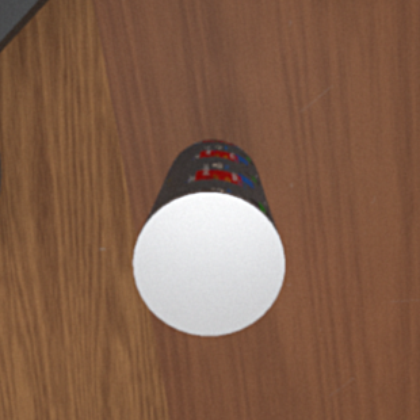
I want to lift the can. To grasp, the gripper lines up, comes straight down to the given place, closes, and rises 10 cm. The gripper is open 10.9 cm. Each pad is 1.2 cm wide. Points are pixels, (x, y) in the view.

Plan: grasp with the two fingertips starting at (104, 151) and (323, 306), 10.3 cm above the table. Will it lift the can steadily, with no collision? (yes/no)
yes
